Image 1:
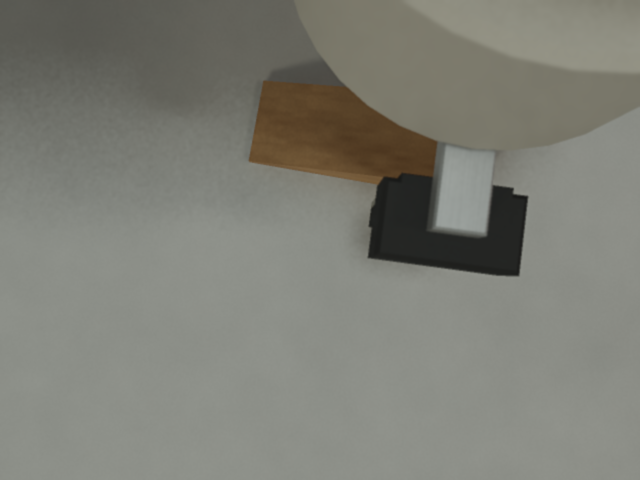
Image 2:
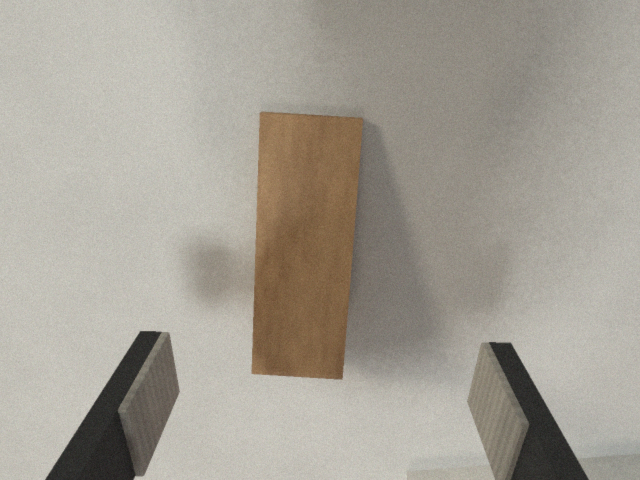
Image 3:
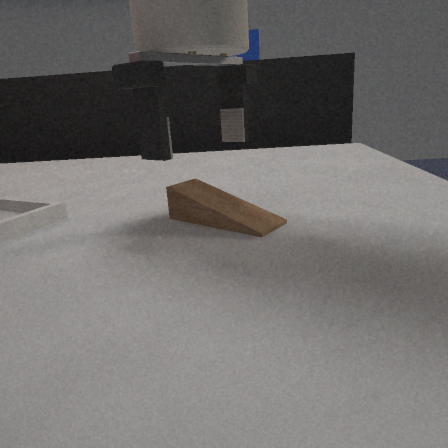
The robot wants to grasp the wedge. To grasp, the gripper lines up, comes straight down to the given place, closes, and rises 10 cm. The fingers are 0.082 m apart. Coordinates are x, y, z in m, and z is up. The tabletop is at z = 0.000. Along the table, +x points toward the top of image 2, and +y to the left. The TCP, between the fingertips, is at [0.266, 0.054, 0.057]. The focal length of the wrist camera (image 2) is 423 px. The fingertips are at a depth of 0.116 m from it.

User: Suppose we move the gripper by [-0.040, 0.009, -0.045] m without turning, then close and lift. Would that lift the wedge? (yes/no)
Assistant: yes

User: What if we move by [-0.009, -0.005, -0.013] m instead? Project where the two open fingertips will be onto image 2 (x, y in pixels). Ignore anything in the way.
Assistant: [208, 354] and [471, 363]

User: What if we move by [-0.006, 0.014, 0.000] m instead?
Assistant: [130, 377] and [420, 387]

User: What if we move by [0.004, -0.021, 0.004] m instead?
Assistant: [248, 363] and [562, 374]
